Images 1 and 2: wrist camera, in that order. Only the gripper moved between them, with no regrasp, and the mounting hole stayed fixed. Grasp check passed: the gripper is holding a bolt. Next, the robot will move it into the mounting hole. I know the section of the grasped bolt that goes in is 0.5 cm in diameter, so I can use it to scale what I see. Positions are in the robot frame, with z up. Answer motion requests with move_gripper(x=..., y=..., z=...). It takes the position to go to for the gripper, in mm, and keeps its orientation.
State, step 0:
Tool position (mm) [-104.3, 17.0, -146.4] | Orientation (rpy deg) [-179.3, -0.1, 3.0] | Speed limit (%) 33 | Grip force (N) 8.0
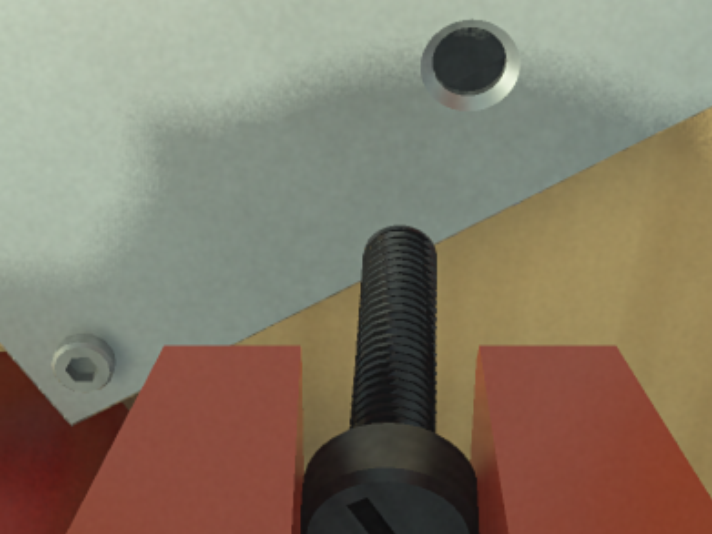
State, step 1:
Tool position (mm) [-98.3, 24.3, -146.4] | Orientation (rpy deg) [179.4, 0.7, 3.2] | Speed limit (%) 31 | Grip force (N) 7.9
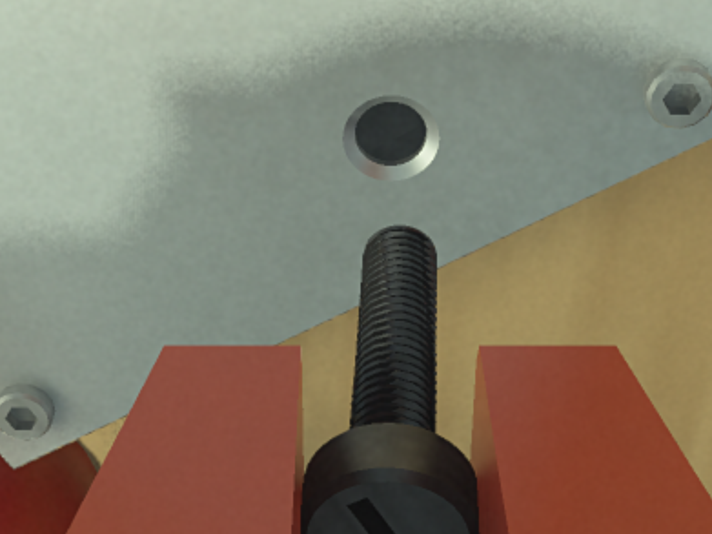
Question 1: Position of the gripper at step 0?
[-104.3, 17.0, -146.4]
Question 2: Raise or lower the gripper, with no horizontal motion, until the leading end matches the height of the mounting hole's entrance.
move_gripper(x=-98.3, y=24.3, z=-166.8)
